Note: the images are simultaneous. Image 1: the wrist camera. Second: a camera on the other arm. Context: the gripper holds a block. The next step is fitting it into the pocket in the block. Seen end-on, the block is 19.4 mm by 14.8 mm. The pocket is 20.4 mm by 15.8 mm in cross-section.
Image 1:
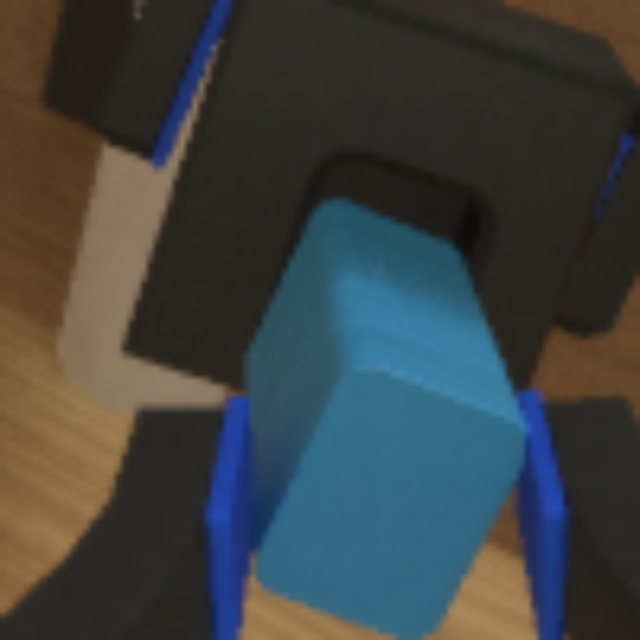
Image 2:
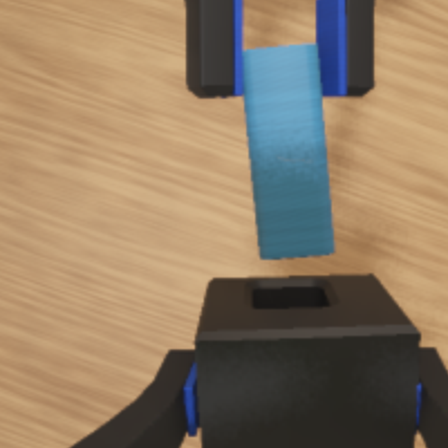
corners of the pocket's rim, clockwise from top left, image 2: x=251, y=281, x=322, y=279, x=333, y=304, x=251, y=307
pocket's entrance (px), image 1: x=377, y=280
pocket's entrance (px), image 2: x=289, y=292
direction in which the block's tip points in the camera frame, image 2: [0.09, 0.97, 0.23]
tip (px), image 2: x=298, y=247
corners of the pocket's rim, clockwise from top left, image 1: x=332, y=157, x=490, y=208, x=420, y=399, x=266, y=350
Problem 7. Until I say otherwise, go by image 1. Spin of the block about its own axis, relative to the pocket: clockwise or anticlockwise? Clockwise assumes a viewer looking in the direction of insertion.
clockwise
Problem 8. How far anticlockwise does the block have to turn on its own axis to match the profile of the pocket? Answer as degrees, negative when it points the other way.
6
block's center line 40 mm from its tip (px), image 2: x=280, y=51
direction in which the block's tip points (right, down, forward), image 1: [-0.10, -0.25, 0.96]
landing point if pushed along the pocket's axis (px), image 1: x=354, y=284
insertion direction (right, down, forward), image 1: [-0.02, -0.23, 0.97]
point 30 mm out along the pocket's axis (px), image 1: x=378, y=393
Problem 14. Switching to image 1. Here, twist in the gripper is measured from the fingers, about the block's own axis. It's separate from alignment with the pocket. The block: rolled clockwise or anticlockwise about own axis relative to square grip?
clockwise
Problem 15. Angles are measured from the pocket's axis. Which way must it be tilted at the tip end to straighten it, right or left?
right
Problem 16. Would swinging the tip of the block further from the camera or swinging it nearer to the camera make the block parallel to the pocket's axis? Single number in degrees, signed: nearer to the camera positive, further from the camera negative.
-1
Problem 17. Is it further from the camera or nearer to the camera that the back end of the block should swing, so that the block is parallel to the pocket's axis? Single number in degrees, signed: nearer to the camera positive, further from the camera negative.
1
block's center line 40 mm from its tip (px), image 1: x=391, y=508
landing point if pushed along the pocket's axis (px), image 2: x=298, y=290
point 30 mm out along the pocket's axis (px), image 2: x=287, y=146
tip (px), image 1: x=353, y=315
